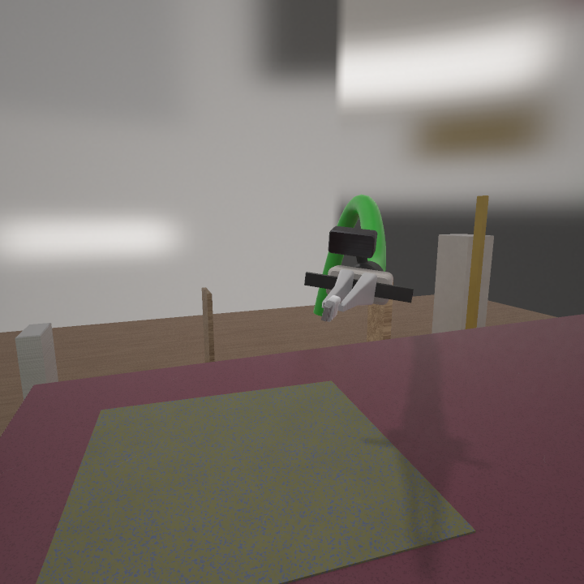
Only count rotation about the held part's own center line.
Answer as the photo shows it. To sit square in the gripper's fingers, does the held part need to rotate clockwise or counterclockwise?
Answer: Counterclockwise
